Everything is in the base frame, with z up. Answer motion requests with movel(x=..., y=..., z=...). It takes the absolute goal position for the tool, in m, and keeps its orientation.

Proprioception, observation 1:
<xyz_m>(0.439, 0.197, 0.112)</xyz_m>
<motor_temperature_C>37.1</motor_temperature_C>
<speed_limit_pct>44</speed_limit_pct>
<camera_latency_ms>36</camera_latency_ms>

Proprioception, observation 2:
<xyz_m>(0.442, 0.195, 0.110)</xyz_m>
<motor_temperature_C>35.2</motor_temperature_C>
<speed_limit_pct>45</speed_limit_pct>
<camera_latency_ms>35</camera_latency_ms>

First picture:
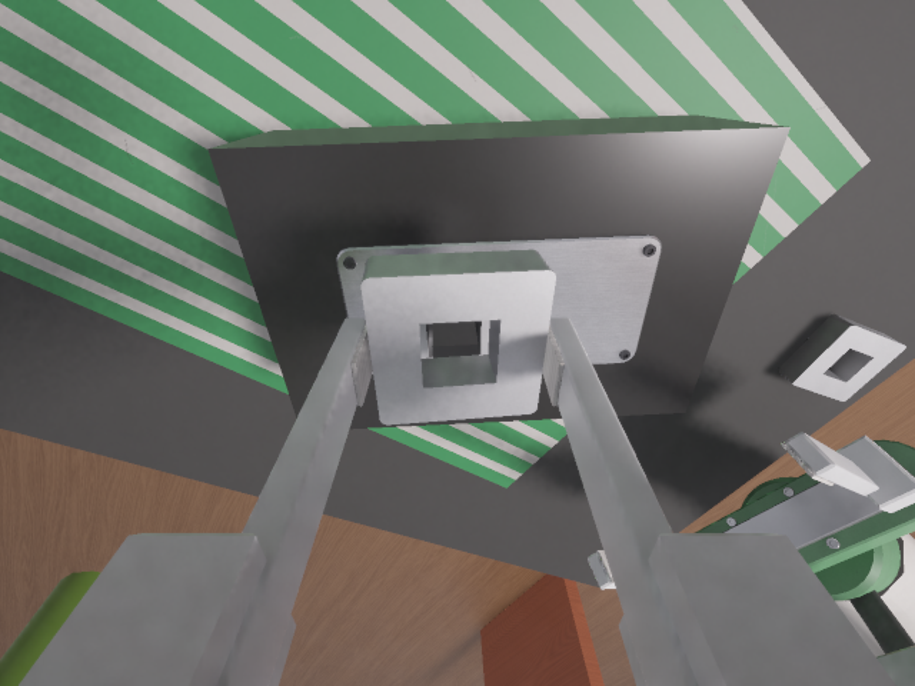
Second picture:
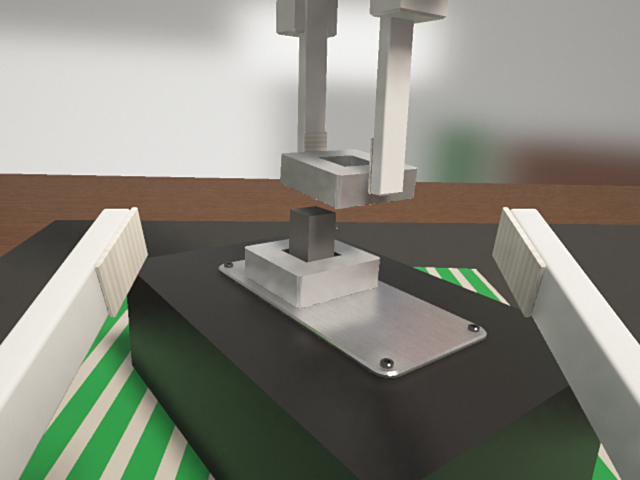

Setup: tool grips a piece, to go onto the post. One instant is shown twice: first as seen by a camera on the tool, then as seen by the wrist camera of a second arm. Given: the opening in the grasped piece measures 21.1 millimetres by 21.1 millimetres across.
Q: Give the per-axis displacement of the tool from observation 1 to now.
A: (0.003, -0.002, -0.002)
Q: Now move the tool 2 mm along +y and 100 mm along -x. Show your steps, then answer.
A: Now at (0.442, 0.195, 0.110)
Move by (-0.100, 0.002, 0.000)
x: 0.442 - 0.100 = 0.342
y: 0.195 + 0.002 = 0.197
z: 0.110 + 0.000 = 0.110
Answer: movel(x=0.342, y=0.197, z=0.110)
